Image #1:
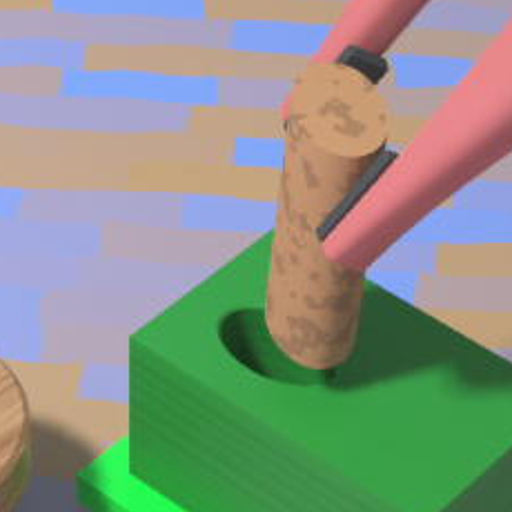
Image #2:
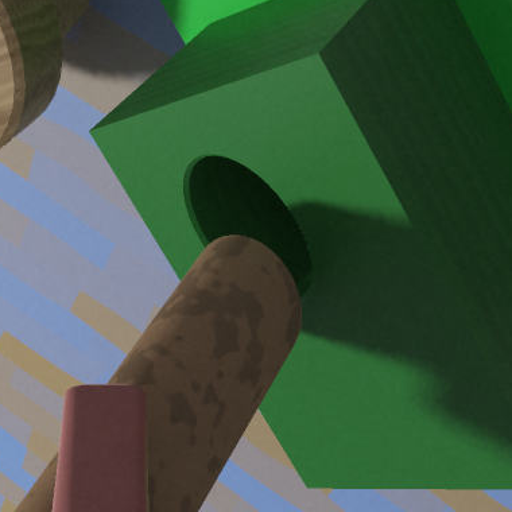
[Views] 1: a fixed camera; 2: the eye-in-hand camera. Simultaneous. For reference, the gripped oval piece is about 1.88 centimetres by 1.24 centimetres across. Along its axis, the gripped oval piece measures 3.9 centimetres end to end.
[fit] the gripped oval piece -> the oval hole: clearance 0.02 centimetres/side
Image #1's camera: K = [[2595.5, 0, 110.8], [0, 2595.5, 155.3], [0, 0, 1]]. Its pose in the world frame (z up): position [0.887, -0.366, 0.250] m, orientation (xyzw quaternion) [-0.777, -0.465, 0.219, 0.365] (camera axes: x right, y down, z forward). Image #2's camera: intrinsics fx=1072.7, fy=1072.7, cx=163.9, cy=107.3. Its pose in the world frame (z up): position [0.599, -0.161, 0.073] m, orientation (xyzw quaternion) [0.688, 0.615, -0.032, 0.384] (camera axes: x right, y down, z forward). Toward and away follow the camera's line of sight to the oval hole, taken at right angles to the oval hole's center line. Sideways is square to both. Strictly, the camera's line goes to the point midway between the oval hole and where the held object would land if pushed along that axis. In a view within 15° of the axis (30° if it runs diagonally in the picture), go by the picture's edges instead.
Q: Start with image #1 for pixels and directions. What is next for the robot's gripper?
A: Tilt the gripped oval piece's tail end 3° to the left and 2° away from the viewer, pivoting on its tip. Roll it 38° anticlockwise, as seen from its tail end. Shift the gripped oval piece 4 mm to the left and 2 mm away from the viewer. Then push it straight in.
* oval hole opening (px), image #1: [278, 343]
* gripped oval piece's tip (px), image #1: [309, 320]
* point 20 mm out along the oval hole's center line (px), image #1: [284, 238]
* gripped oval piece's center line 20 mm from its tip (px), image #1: [324, 217]
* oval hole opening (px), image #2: [247, 232]
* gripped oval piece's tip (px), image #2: [246, 302]
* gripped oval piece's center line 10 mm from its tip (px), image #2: [202, 370]
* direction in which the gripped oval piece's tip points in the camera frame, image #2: [0.48, -0.54, 0.69]
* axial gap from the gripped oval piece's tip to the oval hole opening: 7 mm
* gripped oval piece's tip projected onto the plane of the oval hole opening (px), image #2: [274, 264]
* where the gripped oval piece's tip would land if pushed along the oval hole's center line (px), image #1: [307, 354]
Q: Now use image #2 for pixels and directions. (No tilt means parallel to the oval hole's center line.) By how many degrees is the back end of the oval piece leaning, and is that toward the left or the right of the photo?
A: 3°, toward the right.
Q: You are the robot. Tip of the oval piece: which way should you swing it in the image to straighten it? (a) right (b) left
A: a
